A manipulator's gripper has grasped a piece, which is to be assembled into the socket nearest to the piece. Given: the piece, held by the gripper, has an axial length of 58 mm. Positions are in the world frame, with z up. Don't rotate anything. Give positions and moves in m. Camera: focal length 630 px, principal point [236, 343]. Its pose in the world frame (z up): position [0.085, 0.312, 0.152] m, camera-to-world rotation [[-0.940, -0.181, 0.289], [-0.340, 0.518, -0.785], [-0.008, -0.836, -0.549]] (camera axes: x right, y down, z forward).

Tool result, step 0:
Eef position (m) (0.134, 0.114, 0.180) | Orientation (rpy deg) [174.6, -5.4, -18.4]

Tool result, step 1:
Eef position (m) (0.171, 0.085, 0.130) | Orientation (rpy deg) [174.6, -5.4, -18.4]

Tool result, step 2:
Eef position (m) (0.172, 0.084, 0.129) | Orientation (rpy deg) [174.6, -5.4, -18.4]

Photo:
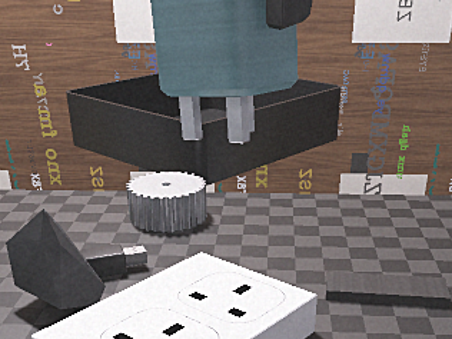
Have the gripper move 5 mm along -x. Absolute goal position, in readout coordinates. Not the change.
(0.167, 0.084, 0.129)
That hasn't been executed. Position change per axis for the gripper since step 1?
(0.001, -0.001, -0.001)
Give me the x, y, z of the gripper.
(0.172, 0.084, 0.129)
